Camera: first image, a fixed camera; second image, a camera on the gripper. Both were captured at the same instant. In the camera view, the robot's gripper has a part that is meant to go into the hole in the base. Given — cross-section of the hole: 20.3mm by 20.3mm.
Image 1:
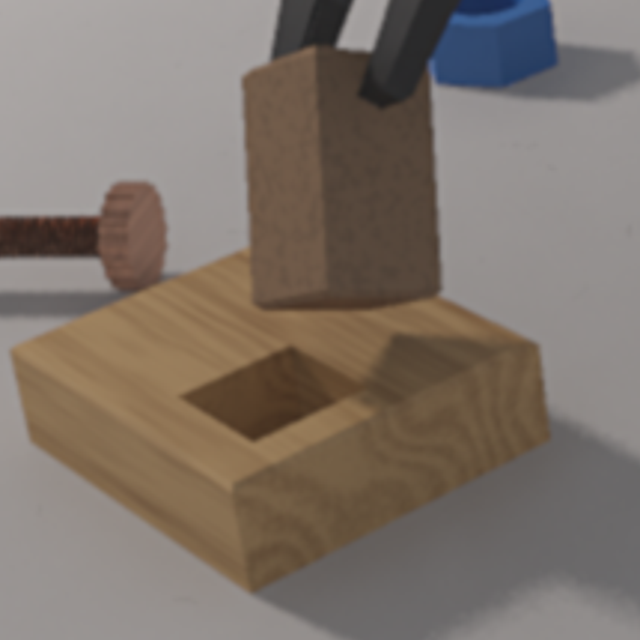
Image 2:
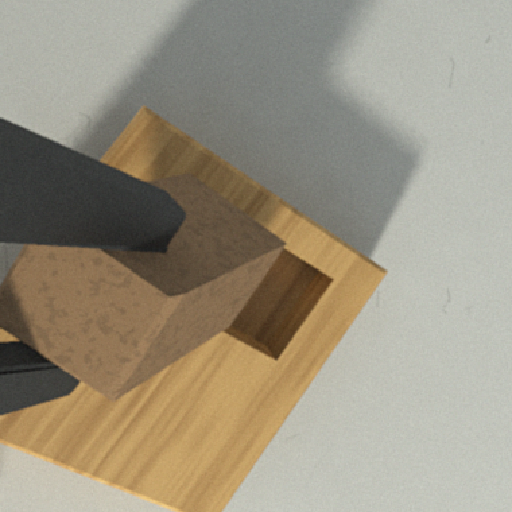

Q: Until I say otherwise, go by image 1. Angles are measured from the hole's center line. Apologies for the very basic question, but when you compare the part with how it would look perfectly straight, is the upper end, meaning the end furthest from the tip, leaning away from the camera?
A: Yes
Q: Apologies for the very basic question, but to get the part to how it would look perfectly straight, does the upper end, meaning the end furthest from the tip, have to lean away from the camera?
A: No
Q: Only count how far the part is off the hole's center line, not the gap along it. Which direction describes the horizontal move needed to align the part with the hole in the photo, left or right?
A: Left
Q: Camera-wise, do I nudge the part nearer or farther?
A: nearer
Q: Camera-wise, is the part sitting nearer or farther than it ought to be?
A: farther
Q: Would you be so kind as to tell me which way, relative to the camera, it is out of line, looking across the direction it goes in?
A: Away from the camera
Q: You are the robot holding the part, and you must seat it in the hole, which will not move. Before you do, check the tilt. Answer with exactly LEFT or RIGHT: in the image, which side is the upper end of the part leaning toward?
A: RIGHT
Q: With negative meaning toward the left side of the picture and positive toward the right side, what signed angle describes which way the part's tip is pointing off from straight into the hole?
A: -6°
